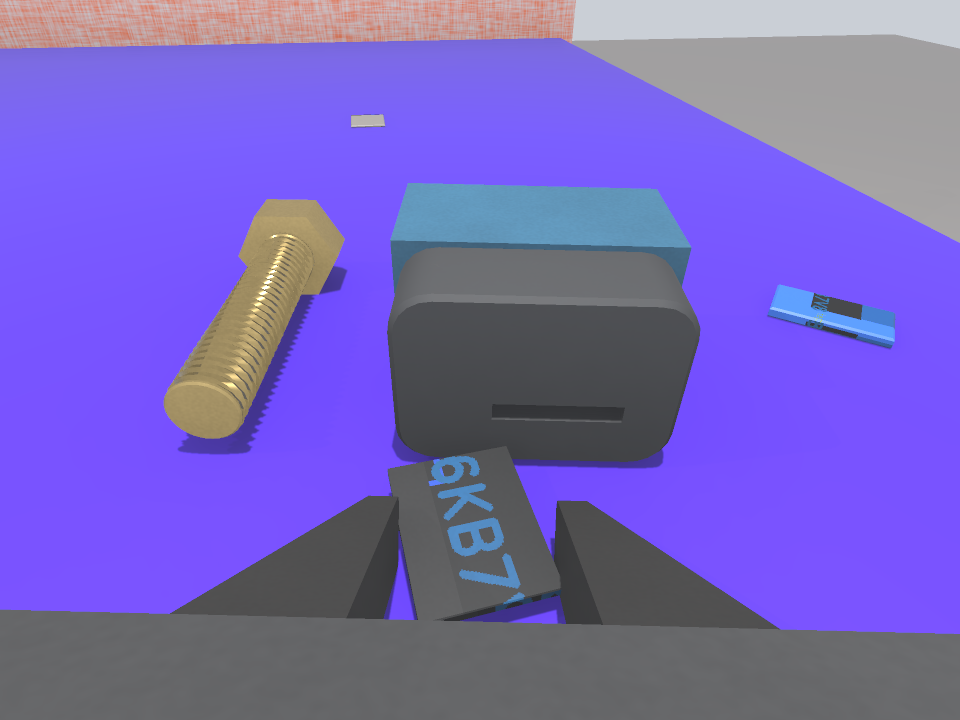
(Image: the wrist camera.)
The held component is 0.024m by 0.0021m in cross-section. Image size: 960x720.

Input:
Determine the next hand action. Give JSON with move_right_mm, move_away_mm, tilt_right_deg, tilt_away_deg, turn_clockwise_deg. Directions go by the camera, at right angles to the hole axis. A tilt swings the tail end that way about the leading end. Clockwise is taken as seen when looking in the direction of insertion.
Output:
{"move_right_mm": 21.9, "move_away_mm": -6.9, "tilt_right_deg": -16, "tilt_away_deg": -4, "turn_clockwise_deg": 0}
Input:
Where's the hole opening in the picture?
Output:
(557, 413)
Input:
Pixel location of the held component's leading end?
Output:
(447, 459)
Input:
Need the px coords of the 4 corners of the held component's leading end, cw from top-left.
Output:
(387, 468), (505, 445), (505, 452), (387, 475)
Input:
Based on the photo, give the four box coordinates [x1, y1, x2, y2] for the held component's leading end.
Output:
[387, 445, 505, 475]
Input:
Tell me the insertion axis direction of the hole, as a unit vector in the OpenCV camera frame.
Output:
[0.02, -0.60, 0.80]
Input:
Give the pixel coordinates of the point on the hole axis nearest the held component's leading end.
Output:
(560, 432)
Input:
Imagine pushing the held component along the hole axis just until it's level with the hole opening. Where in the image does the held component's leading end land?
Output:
(449, 440)
